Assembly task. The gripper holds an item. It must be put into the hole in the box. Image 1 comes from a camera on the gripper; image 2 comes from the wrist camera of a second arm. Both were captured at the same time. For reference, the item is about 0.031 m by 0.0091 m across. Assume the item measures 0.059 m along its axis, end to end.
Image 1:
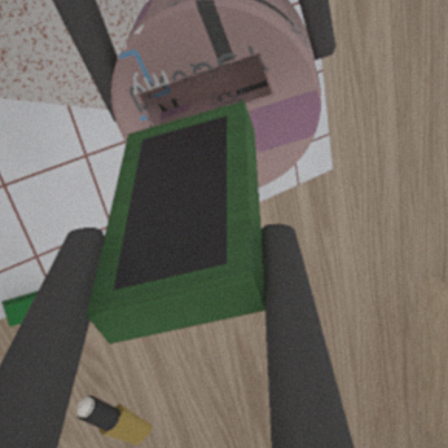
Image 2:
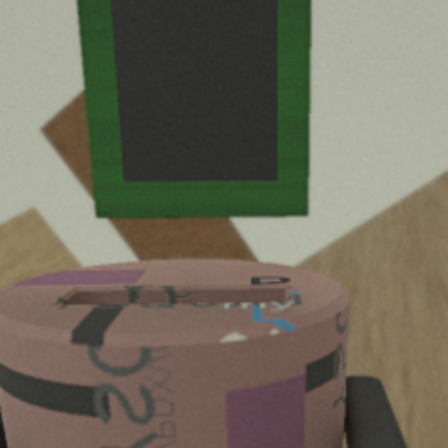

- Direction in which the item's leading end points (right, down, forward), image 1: [-0.04, -0.70, 0.71]
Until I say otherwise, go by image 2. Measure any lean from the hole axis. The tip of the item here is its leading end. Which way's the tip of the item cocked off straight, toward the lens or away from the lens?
Toward
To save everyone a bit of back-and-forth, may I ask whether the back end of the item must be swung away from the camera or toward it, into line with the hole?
Toward
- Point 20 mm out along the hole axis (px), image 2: (168, 152)
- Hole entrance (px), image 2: (177, 294)
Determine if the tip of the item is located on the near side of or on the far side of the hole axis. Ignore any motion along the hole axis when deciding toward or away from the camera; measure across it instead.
Far side
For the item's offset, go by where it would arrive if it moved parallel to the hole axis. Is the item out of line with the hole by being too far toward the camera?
No
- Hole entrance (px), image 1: (205, 95)
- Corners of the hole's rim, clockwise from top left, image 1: (138, 95), (258, 54), (271, 95), (156, 132)
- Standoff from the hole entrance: 10.9 mm
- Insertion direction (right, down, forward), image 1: [-0.02, -0.65, 0.76]
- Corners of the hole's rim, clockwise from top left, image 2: (57, 304), (77, 287), (285, 284), (288, 301)
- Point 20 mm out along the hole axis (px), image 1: (200, 132)
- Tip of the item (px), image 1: (191, 131)
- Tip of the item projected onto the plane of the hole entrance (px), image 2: (208, 288)
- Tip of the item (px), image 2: (205, 217)
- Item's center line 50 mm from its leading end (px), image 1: (179, 275)
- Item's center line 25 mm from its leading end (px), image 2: (198, 29)
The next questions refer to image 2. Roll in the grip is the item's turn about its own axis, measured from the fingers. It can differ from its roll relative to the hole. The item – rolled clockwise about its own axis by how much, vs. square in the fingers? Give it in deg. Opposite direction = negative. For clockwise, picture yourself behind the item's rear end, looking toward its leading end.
-16.1
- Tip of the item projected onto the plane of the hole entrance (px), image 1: (194, 112)
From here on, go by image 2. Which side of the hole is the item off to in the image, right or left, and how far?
Right, 4.8 mm
